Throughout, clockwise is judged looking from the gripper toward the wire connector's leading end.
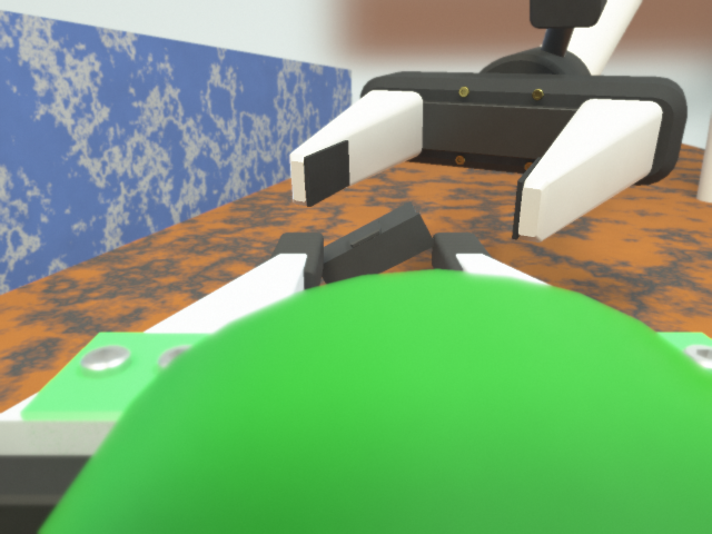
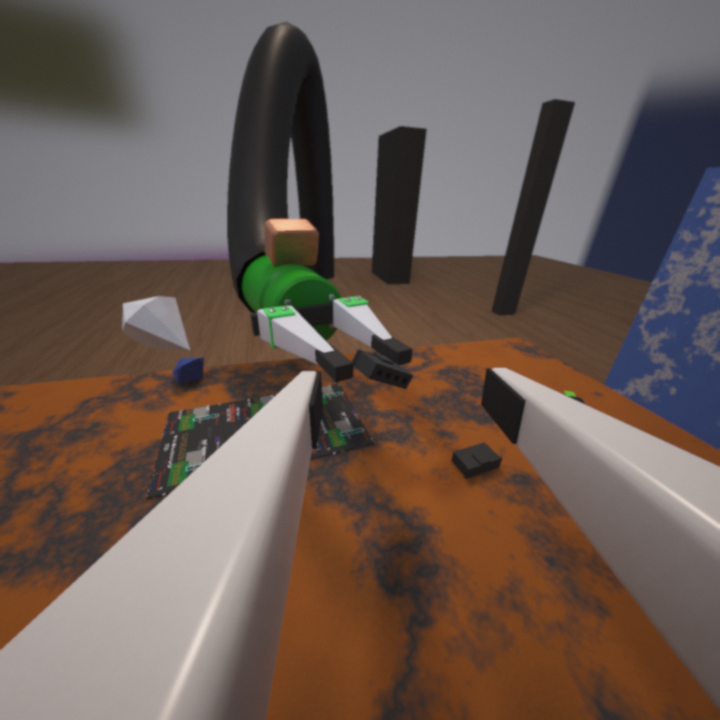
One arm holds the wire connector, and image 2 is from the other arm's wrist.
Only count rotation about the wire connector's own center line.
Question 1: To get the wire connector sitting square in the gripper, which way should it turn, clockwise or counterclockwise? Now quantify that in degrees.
Clockwise, 29°
